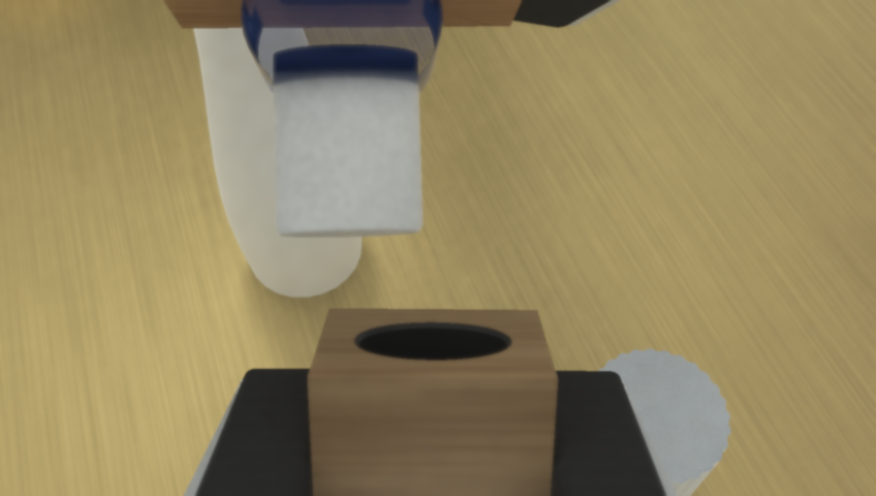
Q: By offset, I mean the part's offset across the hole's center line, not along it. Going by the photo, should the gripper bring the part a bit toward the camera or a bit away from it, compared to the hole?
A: A bit away from the camera, 5 mm.

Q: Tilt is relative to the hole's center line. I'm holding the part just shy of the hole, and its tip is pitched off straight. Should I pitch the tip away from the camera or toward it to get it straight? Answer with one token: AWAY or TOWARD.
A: AWAY

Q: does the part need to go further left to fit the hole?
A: no

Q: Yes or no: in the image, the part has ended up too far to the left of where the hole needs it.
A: Yes

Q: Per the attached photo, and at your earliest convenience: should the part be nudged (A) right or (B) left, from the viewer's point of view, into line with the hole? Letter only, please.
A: A
